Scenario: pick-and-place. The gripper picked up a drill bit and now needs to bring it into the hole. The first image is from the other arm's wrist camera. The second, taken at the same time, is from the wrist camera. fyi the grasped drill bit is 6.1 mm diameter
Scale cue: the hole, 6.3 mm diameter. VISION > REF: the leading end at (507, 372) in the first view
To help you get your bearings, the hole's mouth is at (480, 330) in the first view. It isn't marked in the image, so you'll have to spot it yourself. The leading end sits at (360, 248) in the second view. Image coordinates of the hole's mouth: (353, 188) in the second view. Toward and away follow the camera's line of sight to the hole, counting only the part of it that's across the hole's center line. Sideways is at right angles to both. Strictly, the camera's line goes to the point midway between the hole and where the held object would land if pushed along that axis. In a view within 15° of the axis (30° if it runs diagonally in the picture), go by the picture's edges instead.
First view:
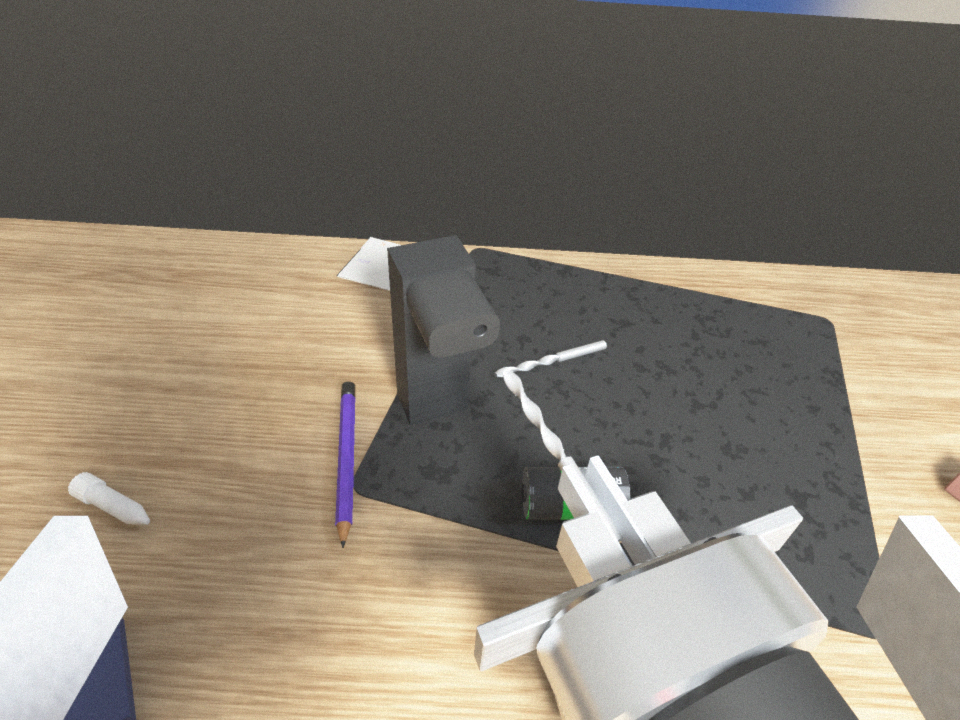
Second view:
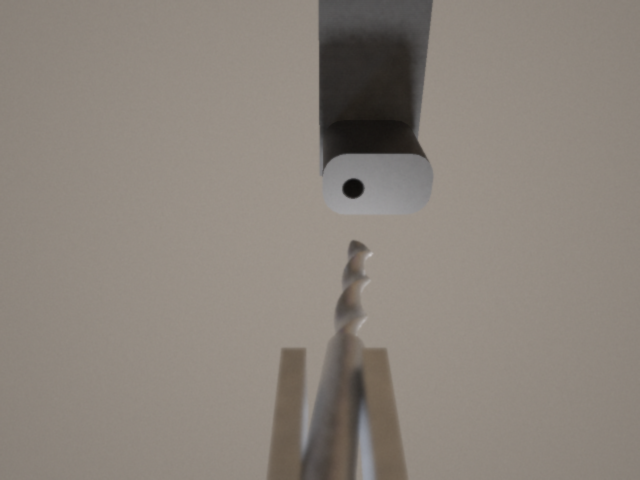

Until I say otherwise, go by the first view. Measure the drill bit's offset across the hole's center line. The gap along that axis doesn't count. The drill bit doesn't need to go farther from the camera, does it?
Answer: Yes, it does.

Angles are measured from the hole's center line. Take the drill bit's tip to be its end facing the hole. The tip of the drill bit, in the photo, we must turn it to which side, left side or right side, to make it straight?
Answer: right

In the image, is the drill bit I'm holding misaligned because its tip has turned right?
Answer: No

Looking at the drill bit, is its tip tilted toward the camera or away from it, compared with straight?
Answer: toward
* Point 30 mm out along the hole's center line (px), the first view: (507, 376)
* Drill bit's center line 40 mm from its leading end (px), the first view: (559, 452)
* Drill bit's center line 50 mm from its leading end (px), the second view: (342, 373)
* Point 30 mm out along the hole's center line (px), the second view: (360, 239)
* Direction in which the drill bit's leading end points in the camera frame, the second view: [0.13, -0.34, 0.93]
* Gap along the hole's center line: 29.9 mm
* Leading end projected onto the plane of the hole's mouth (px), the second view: (353, 195)
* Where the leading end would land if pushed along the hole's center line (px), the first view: (480, 326)
